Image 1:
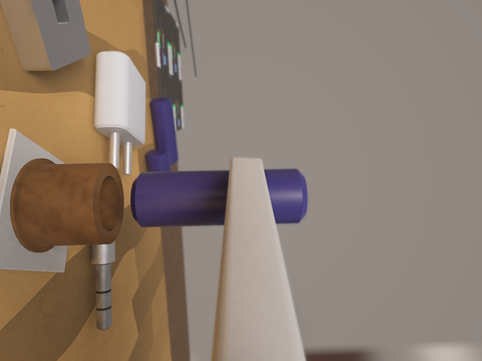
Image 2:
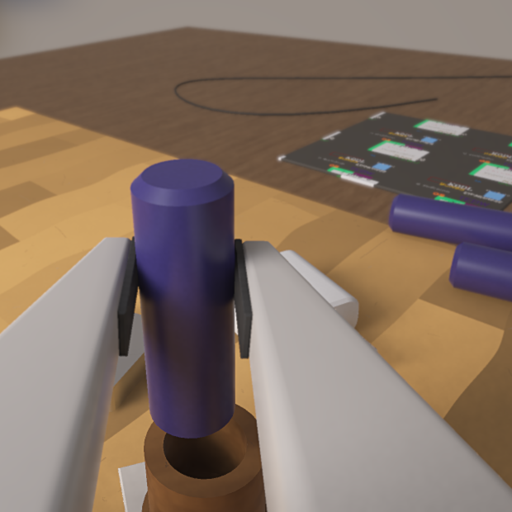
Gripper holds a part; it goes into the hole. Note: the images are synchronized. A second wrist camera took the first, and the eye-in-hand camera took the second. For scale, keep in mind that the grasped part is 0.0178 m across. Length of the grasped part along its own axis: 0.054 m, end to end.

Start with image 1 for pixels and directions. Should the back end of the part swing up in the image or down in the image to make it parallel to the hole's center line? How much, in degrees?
0.0°
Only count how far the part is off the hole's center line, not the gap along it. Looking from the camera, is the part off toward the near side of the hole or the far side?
Near side
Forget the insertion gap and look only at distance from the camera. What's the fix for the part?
Move it away from the camera.
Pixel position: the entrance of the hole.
x=110, y=203
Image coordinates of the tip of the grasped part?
x=137, y=199
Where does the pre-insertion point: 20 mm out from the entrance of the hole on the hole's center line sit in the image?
x=171, y=201
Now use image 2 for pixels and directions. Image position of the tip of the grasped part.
x=192, y=411
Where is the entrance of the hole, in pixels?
x=205, y=442
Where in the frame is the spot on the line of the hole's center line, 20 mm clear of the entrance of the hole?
x=202, y=370
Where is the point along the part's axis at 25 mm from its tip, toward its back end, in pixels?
x=188, y=312
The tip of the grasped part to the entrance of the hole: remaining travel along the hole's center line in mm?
9.4 mm
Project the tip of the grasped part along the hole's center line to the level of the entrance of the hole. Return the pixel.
x=194, y=444
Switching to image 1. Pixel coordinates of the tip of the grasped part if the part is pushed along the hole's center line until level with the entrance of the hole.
x=107, y=200
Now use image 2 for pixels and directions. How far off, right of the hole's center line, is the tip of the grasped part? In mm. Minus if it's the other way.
-2.4
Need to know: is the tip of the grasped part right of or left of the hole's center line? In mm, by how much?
2.4 mm left
